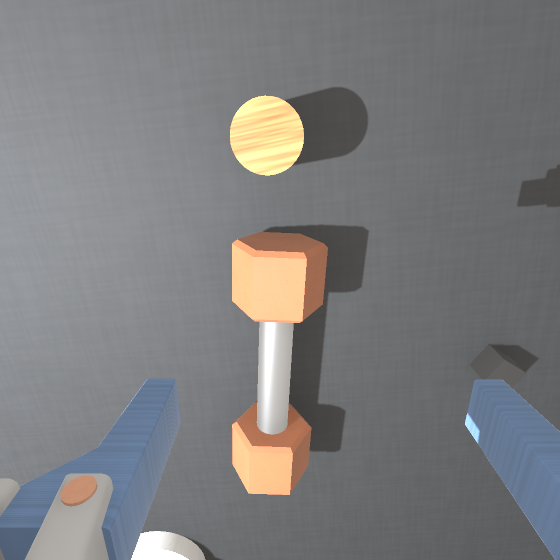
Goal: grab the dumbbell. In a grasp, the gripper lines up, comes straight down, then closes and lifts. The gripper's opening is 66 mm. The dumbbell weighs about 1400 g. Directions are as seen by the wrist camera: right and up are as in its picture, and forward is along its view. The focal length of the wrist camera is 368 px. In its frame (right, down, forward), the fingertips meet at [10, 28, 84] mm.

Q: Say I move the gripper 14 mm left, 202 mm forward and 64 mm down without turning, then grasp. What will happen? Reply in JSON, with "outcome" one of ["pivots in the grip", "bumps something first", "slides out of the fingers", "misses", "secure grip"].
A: {"outcome": "pivots in the grip"}

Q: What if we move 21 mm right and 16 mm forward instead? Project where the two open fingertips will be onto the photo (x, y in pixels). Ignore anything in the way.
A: [272, 382] and [516, 382]

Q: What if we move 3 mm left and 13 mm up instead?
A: [164, 343] and [455, 344]

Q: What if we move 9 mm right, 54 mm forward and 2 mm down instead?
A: [242, 360] and [419, 360]

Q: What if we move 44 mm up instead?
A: [178, 206] and [469, 207]

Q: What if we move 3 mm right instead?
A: [191, 402] and [482, 402]

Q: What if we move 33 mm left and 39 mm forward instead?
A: [112, 362] and [310, 363]

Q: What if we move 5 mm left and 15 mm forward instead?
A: [174, 383] and [420, 383]
